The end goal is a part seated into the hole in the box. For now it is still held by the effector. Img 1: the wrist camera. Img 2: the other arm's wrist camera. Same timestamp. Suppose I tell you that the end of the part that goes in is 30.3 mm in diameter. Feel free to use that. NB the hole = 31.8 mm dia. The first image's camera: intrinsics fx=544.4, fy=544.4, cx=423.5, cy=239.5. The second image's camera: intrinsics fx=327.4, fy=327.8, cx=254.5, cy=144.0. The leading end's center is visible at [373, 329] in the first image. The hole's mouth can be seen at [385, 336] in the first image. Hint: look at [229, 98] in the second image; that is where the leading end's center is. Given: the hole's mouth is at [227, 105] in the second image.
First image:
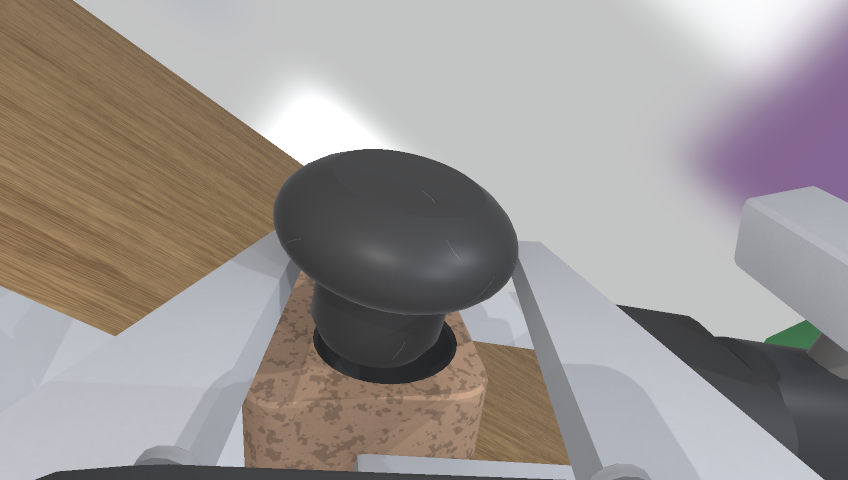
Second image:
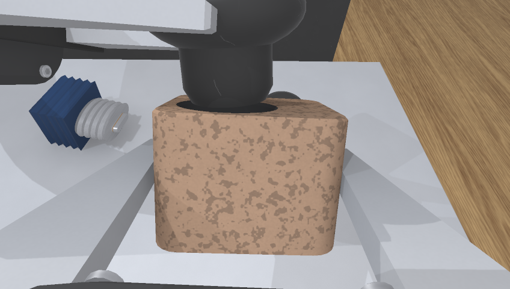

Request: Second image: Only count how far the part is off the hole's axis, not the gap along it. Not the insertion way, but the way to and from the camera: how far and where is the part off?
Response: 3.0 mm too far from the camera
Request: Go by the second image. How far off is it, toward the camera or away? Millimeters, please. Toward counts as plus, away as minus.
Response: -3.0 mm
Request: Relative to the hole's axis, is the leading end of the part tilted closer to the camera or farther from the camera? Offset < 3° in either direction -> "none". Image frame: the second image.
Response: Farther
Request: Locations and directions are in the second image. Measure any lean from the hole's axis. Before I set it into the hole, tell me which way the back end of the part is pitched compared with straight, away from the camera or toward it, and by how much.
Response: Toward the camera by 7°
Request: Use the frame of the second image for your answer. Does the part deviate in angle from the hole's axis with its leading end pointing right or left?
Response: Right
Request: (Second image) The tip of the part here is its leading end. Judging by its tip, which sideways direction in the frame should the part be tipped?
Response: Left
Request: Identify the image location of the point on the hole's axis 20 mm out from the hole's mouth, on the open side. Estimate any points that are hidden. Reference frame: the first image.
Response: [392, 261]
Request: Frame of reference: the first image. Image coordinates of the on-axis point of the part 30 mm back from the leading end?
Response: [401, 216]
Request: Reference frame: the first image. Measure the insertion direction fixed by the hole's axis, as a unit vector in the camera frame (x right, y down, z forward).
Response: [-0.10, 0.90, 0.42]
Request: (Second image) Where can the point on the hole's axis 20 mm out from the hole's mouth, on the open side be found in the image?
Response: [229, 43]
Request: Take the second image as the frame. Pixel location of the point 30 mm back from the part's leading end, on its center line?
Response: [223, 3]
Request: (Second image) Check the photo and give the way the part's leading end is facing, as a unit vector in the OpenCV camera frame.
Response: [0.04, 0.93, 0.36]
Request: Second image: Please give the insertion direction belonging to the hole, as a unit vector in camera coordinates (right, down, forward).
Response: [-0.05, 0.97, 0.24]
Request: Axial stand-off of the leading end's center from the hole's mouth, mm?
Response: 2.1 mm
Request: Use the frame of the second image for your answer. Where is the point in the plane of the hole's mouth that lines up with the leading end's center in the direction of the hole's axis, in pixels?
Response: [229, 104]
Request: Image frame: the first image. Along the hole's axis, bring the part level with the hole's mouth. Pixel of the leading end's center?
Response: [372, 336]
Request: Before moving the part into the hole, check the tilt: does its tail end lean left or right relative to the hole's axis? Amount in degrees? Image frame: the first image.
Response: Right, 8°
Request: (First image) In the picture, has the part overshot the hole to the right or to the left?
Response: It has overshot to the left.
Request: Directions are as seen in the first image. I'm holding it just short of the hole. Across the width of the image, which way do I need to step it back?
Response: To the right.
